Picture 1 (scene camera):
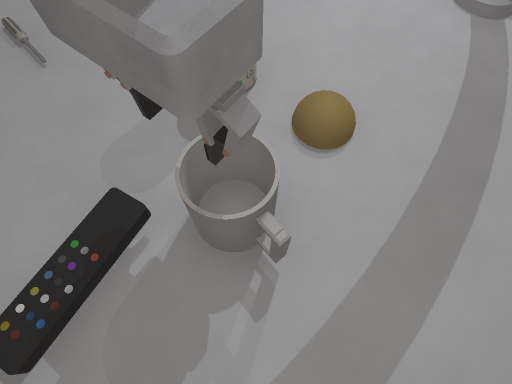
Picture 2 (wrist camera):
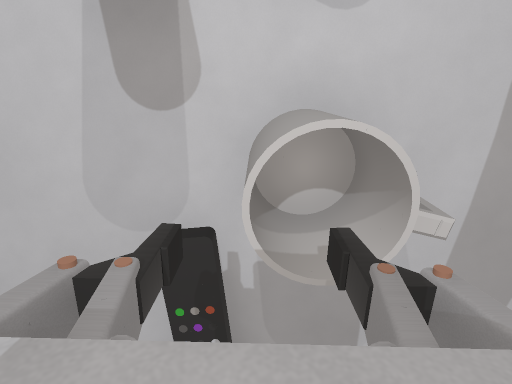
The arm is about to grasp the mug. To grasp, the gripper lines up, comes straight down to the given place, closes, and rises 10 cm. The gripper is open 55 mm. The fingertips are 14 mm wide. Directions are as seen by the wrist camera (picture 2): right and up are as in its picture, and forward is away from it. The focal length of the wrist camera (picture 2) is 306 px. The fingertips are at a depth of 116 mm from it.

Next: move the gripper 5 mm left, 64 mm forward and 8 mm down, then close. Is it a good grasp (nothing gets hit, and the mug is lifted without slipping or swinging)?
No
